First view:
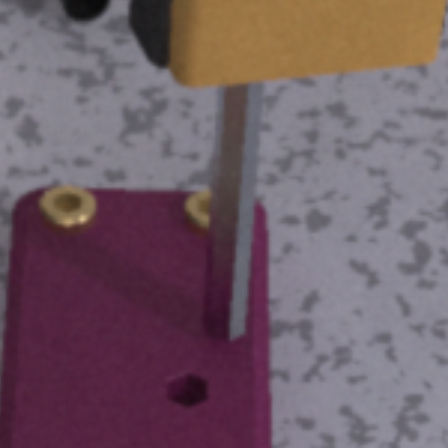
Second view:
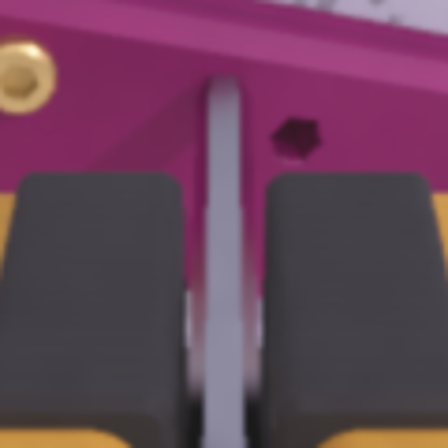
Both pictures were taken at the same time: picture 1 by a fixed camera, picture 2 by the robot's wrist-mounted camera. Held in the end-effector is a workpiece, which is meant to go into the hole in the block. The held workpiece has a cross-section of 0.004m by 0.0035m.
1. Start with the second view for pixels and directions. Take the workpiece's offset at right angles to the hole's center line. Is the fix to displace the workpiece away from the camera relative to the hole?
Yes
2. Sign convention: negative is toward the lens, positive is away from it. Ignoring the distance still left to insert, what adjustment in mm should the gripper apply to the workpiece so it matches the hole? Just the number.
6.5
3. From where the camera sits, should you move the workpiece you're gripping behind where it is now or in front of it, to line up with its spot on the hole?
Behind
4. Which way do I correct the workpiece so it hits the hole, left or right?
right
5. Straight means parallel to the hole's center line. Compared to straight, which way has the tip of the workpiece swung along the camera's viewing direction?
Away from the camera
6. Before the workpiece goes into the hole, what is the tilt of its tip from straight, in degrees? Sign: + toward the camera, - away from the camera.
-7°
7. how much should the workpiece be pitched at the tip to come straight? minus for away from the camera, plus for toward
+7°
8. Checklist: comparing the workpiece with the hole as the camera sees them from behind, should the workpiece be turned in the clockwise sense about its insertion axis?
Yes
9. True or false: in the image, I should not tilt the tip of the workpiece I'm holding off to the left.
False
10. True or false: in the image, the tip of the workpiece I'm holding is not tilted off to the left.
True
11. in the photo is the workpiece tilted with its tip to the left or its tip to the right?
right
